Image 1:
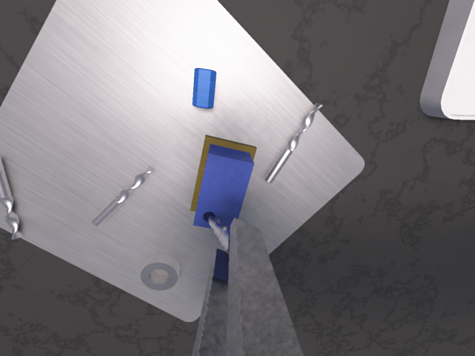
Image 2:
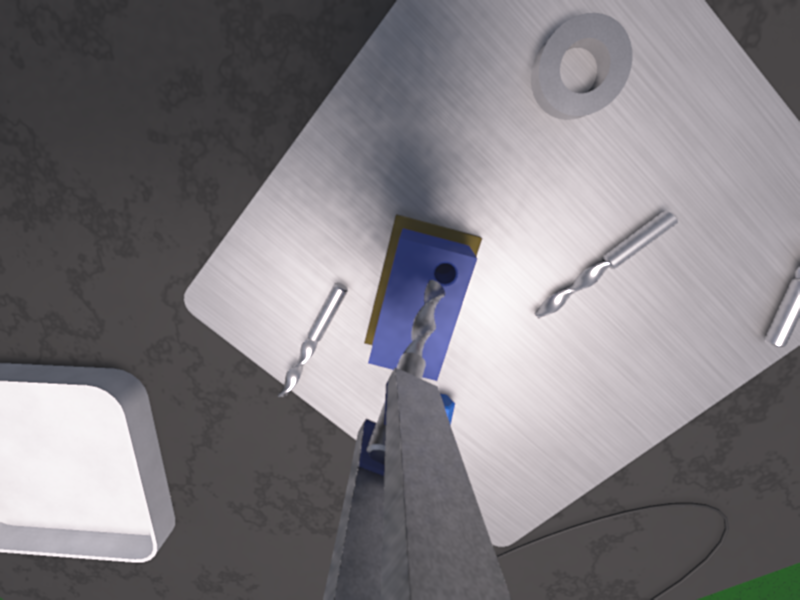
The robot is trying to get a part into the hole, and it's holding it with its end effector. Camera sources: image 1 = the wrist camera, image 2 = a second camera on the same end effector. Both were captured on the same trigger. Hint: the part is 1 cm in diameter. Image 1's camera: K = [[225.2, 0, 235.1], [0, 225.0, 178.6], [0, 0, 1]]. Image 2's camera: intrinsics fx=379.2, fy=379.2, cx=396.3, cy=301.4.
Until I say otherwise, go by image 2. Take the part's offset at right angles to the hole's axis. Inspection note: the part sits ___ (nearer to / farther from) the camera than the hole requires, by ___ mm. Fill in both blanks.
Farther from, 2.6 mm
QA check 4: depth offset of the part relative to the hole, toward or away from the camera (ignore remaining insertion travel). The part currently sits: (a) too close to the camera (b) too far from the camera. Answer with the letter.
b
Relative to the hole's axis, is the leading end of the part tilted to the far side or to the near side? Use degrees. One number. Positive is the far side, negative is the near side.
-16
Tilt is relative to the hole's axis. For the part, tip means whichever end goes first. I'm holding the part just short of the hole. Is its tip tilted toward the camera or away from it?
Toward the camera.
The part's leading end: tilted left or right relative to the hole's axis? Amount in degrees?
15° right
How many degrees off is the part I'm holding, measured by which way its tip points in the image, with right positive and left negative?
15°
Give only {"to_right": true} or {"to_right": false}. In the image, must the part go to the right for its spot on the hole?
{"to_right": true}
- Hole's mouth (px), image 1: (209, 217)
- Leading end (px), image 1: (213, 220)
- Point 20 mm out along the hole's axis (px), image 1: (208, 229)
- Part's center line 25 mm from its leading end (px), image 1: (218, 227)
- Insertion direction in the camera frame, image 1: [-0.06, -0.37, 0.92]
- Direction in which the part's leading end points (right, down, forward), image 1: [-0.26, -0.05, 0.96]
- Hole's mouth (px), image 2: (445, 274)
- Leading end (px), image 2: (436, 286)
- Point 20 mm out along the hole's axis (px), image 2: (447, 284)
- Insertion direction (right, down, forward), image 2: [0.06, -0.32, 0.95]
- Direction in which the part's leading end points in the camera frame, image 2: [0.26, -0.59, 0.77]
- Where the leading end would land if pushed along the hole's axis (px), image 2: (436, 280)
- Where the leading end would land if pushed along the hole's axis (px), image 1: (213, 213)
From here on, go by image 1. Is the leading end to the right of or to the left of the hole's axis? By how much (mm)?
4.1 mm right
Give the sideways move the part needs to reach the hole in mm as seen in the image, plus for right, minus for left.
-4.1 mm
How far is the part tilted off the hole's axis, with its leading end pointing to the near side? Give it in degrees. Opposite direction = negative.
-20
